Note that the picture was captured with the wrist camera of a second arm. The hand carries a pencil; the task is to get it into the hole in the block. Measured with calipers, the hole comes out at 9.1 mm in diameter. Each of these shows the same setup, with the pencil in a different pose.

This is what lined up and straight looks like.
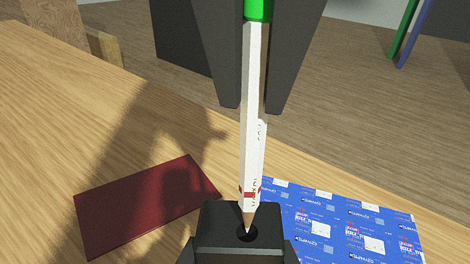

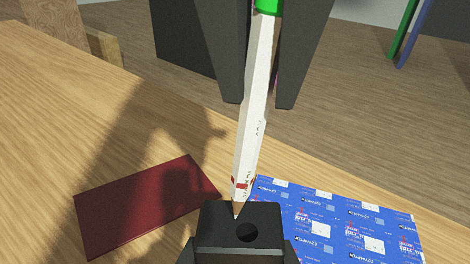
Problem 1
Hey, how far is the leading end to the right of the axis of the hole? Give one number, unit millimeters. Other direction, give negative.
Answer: -5

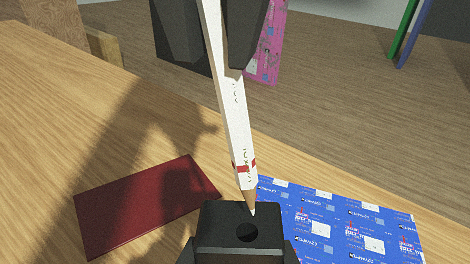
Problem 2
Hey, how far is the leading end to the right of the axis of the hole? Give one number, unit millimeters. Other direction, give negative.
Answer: 2

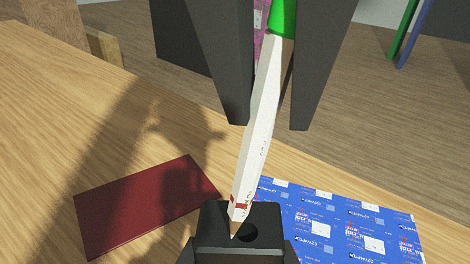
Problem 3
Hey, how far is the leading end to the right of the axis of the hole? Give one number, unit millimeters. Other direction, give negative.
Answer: -6

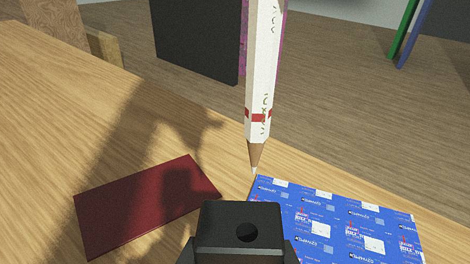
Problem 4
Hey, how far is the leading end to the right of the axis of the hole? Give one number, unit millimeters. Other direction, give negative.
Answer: 1

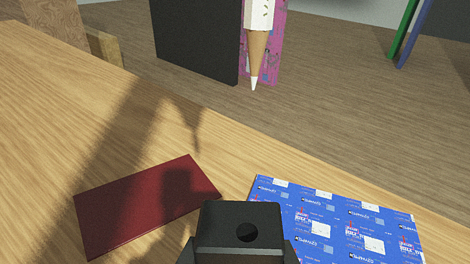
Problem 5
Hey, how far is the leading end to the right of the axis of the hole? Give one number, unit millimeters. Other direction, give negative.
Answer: -1

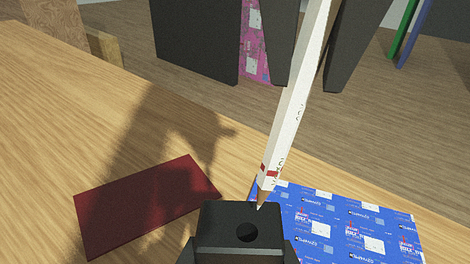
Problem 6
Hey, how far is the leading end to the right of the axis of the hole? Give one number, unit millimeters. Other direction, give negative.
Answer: 4

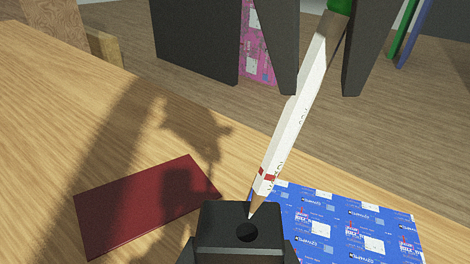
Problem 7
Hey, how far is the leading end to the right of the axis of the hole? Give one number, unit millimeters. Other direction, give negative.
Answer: 0
